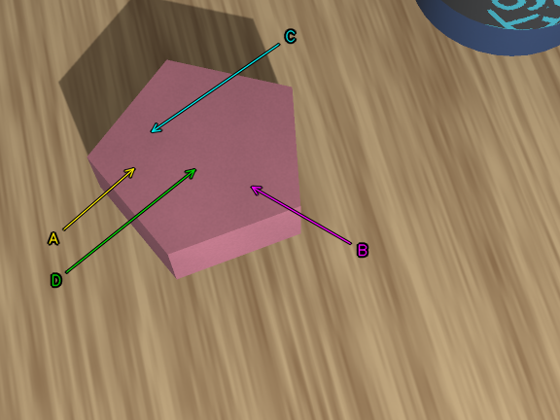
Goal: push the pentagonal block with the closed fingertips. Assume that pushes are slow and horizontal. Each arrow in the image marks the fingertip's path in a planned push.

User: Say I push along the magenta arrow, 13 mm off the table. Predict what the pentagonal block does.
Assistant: It slides along with almost no turn.
